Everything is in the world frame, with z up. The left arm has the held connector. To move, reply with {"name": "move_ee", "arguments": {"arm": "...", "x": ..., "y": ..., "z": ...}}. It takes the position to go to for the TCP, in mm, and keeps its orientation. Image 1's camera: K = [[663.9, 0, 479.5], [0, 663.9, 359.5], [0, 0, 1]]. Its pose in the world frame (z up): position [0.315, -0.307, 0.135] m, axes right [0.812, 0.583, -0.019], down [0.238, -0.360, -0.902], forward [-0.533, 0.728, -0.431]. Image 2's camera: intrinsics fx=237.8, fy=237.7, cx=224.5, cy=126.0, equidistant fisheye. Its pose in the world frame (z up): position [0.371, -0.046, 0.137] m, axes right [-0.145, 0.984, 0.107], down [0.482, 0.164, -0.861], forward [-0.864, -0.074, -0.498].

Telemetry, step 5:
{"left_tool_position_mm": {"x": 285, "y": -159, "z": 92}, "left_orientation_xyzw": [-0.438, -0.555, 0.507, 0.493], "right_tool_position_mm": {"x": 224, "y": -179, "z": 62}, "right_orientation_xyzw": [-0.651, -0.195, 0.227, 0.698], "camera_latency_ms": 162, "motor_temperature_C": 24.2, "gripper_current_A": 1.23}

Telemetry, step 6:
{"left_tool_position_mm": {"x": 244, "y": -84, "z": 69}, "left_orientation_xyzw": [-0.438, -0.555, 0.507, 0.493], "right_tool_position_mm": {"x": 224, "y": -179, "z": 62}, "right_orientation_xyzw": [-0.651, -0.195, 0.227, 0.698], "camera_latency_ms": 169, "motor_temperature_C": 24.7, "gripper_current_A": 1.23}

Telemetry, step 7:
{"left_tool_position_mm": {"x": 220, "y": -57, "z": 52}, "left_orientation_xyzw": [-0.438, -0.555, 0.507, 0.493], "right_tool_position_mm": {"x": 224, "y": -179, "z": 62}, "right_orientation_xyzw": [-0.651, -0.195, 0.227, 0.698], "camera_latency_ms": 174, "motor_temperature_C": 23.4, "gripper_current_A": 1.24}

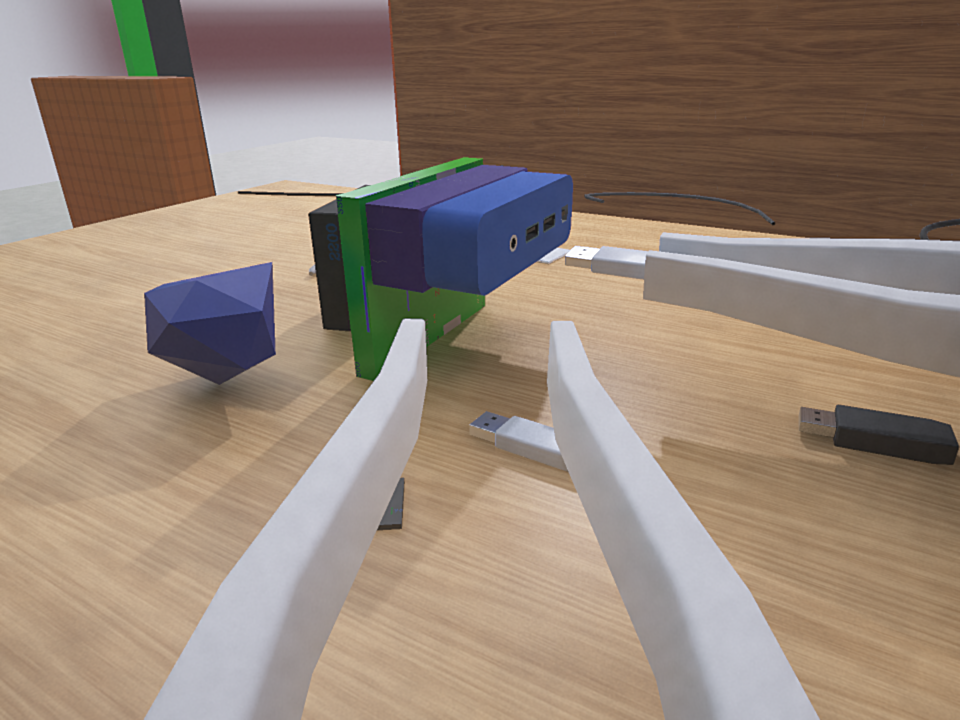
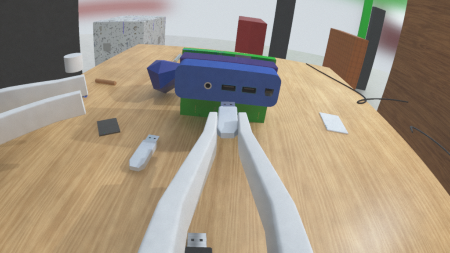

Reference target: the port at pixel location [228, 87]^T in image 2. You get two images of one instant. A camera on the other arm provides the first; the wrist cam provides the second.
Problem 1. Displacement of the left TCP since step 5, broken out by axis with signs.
{"x": -65, "y": 102, "z": -40}
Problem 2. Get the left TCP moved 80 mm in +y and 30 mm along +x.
{"name": "move_ee", "arguments": {"arm": "left", "x": 250, "y": 23, "z": 52}}
